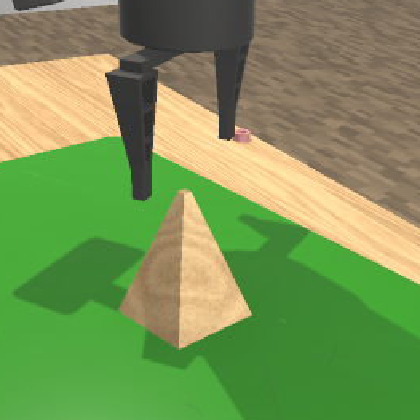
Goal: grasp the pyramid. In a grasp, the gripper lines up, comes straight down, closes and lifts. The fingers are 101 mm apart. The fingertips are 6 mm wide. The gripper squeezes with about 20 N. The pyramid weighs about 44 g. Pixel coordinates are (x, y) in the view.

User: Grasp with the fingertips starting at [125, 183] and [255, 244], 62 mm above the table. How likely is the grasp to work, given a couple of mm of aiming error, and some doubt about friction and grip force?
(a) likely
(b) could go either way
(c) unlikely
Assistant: a
